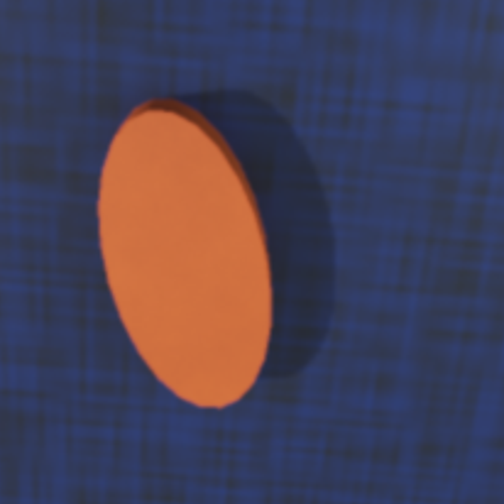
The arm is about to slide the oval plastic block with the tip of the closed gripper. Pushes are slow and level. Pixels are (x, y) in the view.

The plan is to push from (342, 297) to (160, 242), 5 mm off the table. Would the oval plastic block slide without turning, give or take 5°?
Yes
